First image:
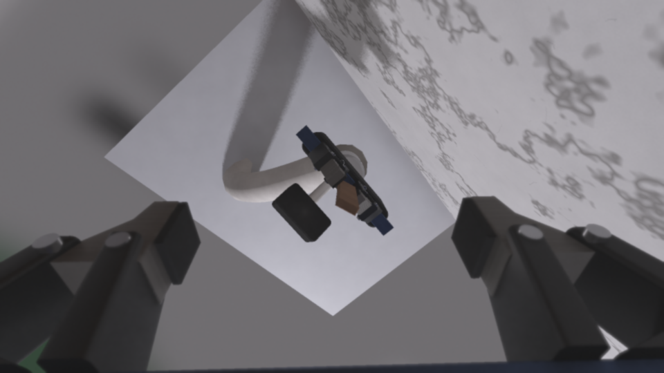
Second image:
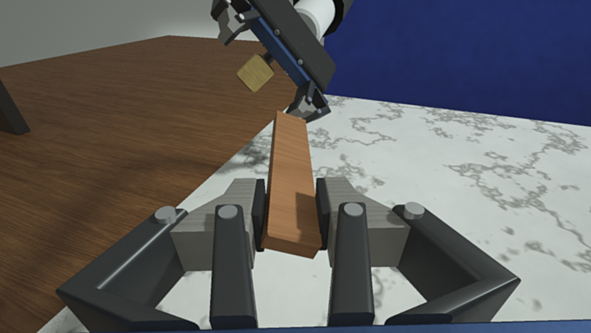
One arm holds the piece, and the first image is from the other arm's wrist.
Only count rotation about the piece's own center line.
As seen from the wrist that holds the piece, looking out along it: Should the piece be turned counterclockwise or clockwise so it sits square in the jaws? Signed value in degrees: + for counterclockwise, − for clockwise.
20.7
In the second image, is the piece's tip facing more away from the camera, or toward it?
Away
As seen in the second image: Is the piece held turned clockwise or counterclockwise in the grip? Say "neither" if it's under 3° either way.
Clockwise
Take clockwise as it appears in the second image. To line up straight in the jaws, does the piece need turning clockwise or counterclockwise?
Counterclockwise
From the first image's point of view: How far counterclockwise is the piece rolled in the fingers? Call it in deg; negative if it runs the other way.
20.7
